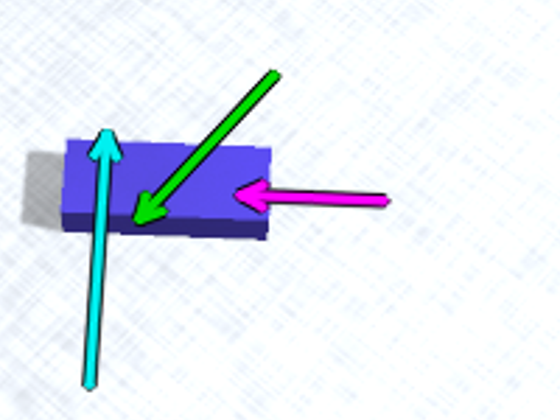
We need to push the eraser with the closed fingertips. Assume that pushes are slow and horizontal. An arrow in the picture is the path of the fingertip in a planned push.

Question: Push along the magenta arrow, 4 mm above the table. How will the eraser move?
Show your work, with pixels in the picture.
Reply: The push goes from (384, 200) to (241, 195).
In the picture, it goes mostly left.
The center of mass is at (166, 189).
The push's line passes through the center of mass.
Pushing left, through the center of mass, slides it with almost no turn.
Answer: It slides along with almost no turn.
